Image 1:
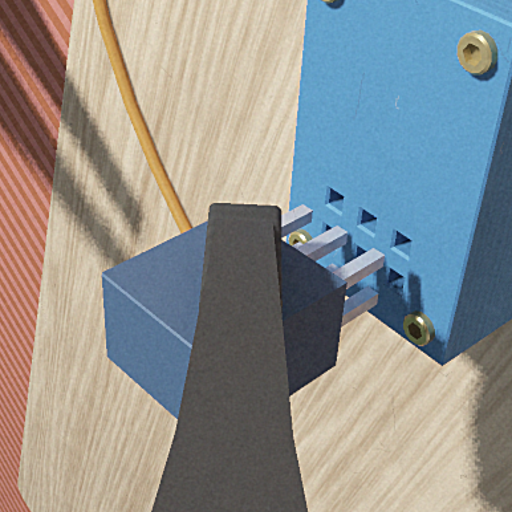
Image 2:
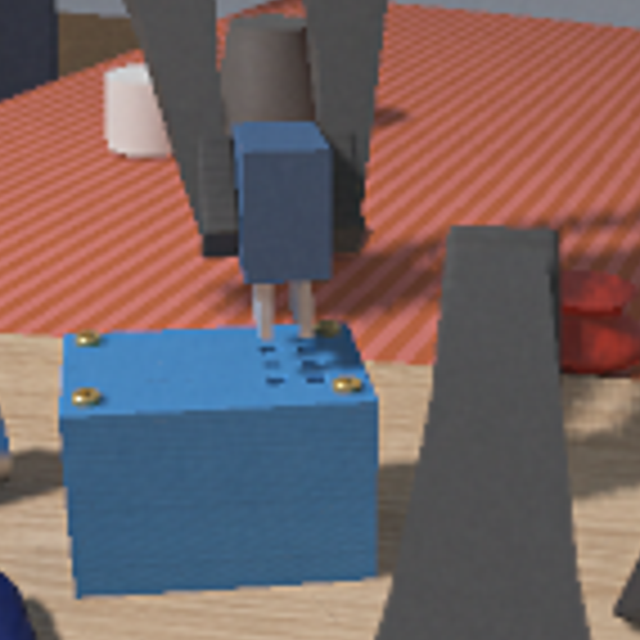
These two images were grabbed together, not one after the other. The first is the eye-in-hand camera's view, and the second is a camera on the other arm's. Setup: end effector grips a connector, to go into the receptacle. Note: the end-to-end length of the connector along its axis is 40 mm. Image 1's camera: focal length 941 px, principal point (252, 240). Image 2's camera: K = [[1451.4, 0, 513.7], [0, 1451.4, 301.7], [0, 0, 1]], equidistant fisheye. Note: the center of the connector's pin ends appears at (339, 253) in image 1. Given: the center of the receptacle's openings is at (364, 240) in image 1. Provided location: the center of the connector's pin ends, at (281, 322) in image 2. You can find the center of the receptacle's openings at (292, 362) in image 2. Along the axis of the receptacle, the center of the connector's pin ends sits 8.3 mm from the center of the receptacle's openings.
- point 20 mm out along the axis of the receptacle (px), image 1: (279, 285)
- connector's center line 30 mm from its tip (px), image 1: (204, 331)
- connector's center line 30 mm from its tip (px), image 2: (279, 181)
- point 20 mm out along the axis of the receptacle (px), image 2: (292, 272)
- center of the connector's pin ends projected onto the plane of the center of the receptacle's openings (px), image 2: (281, 359)
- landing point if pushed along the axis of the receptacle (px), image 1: (373, 235)

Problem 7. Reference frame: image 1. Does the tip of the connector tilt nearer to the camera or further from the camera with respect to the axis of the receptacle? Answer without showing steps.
further

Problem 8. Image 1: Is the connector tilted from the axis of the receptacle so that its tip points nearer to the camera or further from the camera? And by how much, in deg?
further, 2 degrees

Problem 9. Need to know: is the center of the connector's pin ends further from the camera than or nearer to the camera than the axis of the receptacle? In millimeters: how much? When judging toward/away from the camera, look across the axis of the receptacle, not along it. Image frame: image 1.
nearer, 2.9 mm

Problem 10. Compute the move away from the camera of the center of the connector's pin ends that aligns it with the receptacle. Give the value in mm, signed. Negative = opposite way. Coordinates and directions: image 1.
2.9

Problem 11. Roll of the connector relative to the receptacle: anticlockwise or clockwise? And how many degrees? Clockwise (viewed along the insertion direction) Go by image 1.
anticlockwise, 1 degree

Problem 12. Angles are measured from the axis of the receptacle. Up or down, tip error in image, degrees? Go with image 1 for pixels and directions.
Up 2°
